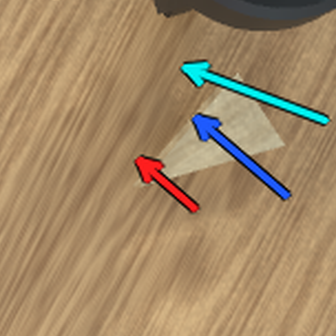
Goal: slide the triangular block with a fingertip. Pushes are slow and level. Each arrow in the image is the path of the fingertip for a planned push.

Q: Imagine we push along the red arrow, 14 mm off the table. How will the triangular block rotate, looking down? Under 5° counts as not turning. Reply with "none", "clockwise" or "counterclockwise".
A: clockwise
